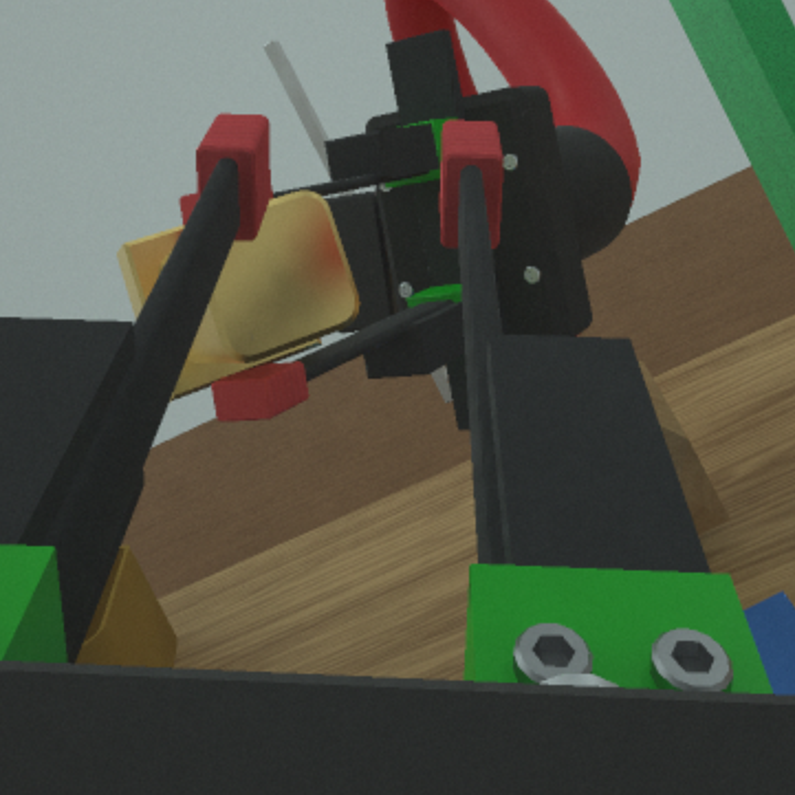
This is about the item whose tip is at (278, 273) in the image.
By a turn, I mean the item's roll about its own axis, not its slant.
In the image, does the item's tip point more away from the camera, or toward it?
Toward
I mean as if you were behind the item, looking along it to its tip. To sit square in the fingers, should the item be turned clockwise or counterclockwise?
Counterclockwise
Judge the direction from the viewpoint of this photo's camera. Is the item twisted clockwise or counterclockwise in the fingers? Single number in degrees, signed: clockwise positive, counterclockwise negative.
-6
